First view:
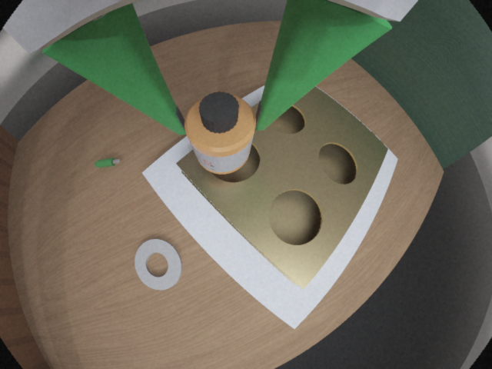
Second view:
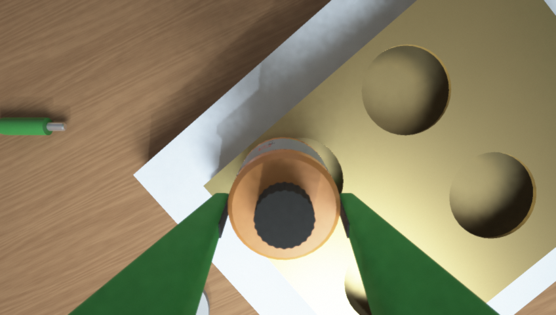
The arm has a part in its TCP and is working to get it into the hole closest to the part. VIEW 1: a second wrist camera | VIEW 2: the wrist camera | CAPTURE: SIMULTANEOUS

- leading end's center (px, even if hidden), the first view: [222, 149]
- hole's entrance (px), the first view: [233, 157]
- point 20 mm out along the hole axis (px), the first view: [233, 145]
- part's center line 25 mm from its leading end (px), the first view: [221, 134]
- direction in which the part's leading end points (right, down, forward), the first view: [-0.08, 0.24, 0.97]
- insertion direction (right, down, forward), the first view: [-0.07, 0.35, 0.93]
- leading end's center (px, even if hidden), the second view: [283, 180]
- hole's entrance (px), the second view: [299, 181]
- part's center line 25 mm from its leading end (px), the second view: [283, 193]
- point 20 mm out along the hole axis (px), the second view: [301, 187]
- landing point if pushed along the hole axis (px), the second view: [283, 177]
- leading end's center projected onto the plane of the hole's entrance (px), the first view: [223, 155]
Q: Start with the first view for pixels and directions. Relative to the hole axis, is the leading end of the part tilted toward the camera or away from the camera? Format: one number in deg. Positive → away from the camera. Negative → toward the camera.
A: +7
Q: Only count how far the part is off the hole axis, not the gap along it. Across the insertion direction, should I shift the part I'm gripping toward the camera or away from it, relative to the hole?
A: I should shift it toward the camera.
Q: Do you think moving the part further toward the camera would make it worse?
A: No
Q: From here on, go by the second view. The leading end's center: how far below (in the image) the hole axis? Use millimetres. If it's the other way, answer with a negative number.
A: -2
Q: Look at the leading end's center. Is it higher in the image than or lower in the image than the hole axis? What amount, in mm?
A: higher, 2 mm
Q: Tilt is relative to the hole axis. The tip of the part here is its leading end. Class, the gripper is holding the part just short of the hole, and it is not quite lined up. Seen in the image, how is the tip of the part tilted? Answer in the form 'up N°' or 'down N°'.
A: up 7°
